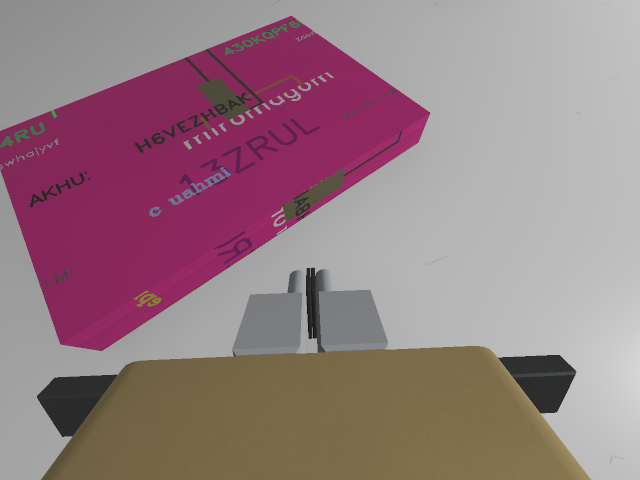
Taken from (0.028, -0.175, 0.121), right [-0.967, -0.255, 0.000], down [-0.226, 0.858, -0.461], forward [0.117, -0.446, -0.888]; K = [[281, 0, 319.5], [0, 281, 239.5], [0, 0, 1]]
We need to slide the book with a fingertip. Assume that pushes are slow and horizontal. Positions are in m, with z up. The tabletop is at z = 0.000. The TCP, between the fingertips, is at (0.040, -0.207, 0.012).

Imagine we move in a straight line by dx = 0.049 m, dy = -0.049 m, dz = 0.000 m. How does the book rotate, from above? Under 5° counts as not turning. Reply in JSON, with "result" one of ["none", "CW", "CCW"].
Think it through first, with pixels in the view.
The push goes from (311, 291) to (243, 173).
In the view, it goes mostly up.
The center of mass is at (221, 139).
The push's line passes through the center of mass.
Pushing up, through the center of mass, slides it with almost no turn.
Answer: {"result": "none"}

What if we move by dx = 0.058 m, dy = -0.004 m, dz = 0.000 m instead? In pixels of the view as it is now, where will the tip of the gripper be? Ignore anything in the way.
(184, 248)

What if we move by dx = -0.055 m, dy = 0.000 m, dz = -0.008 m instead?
(443, 330)

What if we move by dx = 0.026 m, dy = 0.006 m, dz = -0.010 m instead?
(251, 295)
